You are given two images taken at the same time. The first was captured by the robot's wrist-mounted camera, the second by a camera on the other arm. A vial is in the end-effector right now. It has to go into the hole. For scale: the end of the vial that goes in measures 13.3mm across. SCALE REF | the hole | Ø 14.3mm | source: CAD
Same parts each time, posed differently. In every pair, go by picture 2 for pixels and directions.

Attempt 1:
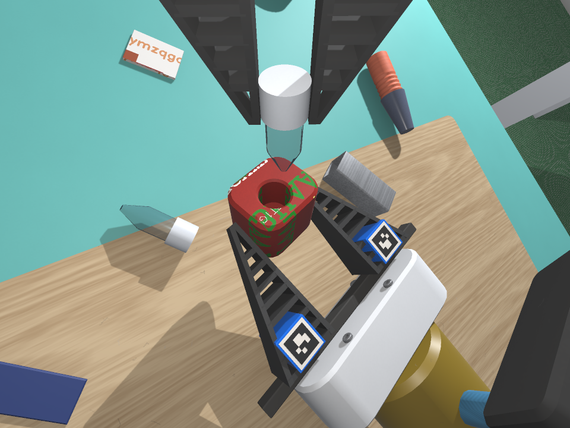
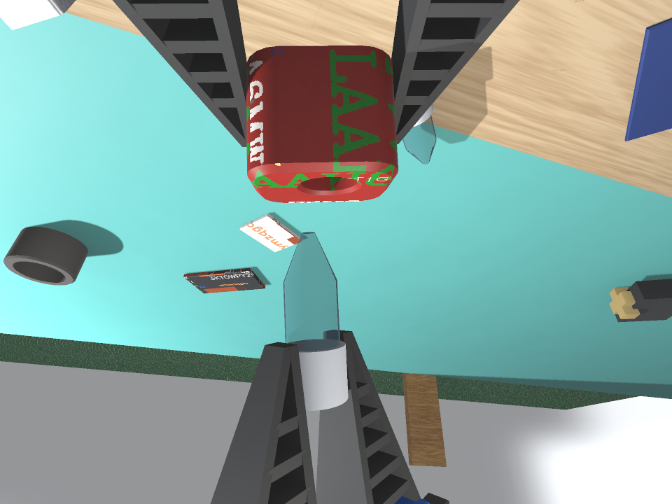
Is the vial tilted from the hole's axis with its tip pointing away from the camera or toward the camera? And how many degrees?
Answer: toward, 2°
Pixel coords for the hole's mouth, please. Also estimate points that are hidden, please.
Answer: (329, 186)

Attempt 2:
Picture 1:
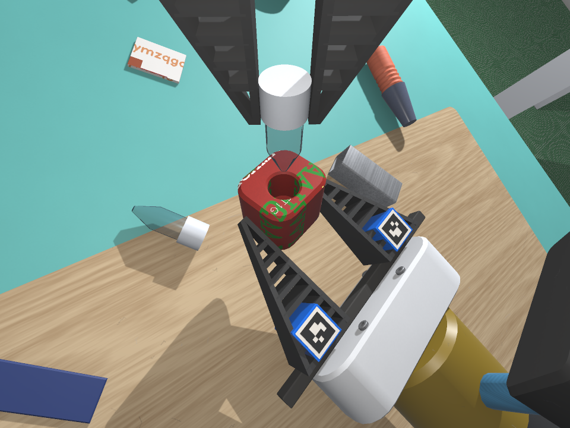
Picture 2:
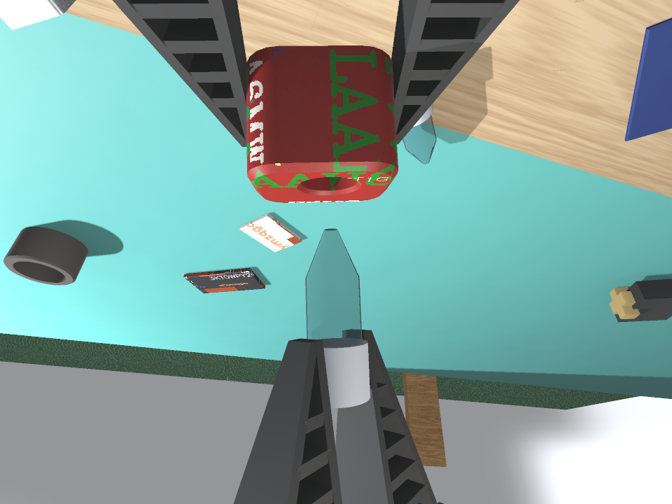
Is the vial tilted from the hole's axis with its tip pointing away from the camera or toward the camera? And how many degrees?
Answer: 0°
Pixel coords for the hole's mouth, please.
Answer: (329, 186)
